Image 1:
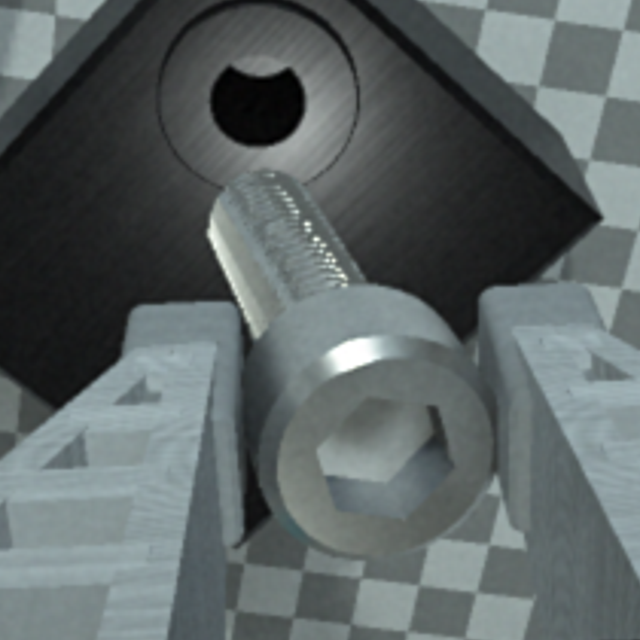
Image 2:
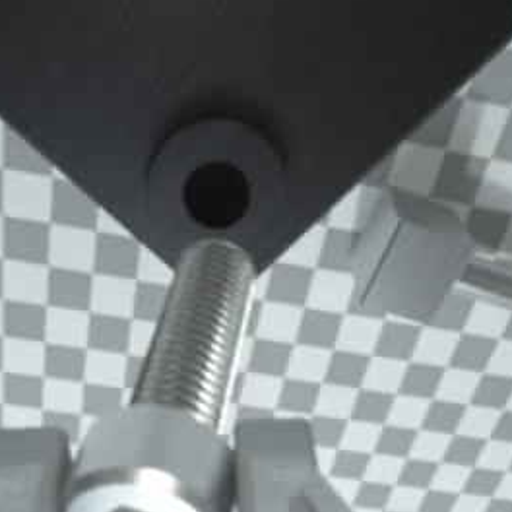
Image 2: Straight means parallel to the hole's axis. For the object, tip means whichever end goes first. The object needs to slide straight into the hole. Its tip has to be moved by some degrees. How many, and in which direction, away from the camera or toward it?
3.6 degrees, away from the camera.
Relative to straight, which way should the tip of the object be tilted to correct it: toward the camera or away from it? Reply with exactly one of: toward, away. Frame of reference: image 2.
away
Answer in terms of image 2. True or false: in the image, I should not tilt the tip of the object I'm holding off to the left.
False
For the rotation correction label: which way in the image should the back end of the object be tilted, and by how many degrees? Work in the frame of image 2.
Right, 10.5°
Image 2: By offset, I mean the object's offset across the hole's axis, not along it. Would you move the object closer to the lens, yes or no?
No
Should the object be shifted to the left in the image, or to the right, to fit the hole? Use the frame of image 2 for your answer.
It should be shifted to the right.
